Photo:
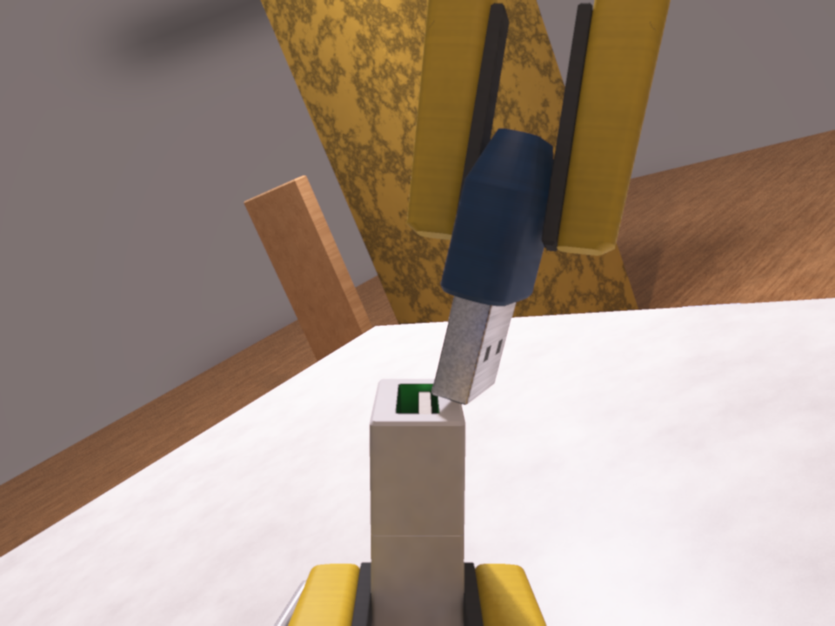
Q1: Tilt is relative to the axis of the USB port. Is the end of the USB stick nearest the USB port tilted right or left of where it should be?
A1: left

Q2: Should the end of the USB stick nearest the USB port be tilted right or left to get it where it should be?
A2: right

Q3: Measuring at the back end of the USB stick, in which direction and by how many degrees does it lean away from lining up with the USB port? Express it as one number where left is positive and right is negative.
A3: -13°

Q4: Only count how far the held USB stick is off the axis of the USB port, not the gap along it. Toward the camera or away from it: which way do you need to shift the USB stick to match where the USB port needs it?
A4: Toward

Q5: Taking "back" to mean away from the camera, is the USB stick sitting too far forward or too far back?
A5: too far back

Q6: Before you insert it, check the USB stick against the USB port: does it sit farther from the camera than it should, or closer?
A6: Farther

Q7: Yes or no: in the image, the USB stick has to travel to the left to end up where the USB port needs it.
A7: Yes
